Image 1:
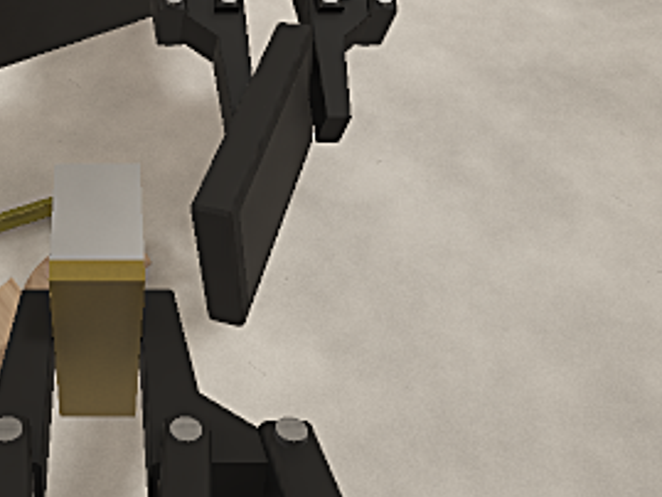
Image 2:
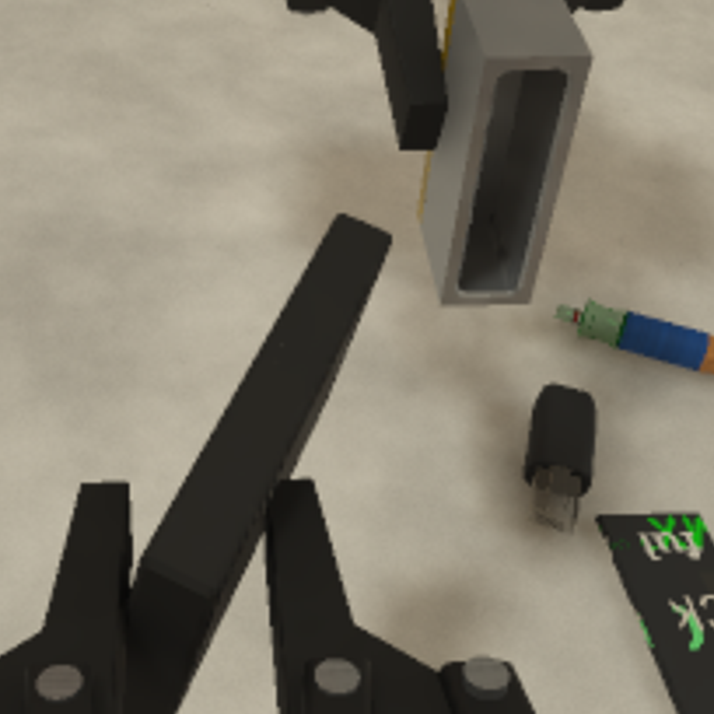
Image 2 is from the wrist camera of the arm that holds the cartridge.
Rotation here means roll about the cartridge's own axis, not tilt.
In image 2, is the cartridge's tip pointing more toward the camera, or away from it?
Away

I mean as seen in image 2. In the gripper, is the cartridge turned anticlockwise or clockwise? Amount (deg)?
Clockwise, 11.9 degrees
